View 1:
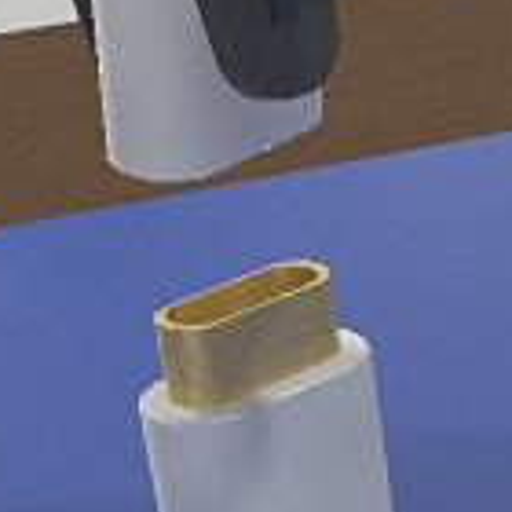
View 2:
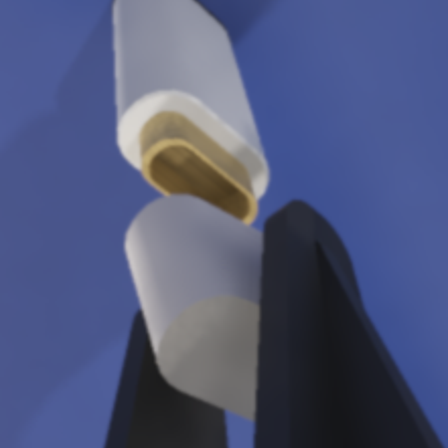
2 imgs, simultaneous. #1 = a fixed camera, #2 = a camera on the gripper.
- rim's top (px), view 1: (243, 294)
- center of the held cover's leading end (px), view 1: (217, 136)
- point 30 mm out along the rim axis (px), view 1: (205, 64)
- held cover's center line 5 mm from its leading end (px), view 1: (215, 98)
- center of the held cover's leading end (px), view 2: (212, 257)
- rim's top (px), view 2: (200, 188)
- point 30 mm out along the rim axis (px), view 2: (219, 292)
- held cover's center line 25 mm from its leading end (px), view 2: (252, 346)
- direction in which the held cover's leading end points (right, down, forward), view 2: [-0.23, -0.44, 0.87]
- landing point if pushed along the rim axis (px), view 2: (200, 188)
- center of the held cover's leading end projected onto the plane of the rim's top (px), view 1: (243, 294)
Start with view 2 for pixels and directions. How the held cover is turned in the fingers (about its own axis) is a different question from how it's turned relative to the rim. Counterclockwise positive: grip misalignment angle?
+9°
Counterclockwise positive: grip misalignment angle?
+9°
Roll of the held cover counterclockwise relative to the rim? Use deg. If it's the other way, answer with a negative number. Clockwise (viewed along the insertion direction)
9
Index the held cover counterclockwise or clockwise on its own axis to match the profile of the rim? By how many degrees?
clockwise, 9°
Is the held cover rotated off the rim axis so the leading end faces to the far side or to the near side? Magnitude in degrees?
far side, 5°
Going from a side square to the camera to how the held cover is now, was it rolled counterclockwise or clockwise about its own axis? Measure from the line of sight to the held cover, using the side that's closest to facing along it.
counterclockwise
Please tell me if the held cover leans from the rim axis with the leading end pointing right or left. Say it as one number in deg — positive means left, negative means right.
7
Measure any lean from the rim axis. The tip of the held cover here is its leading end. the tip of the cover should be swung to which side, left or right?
right
